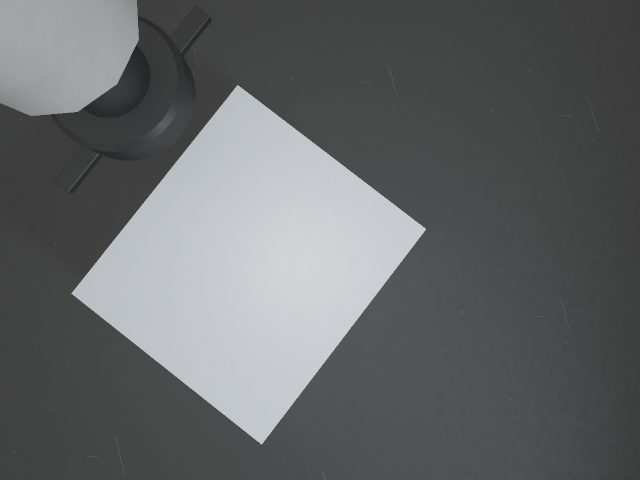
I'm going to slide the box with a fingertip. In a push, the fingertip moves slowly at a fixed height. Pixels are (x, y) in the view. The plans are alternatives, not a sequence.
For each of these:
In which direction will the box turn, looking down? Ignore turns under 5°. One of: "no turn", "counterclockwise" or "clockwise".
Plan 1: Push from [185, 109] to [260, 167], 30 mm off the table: clockwise
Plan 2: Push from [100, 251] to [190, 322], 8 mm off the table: counterclockwise
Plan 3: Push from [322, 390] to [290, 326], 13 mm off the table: no turn
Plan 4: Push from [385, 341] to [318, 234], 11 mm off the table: counterclockwise
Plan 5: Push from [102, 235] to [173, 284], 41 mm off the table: counterclockwise
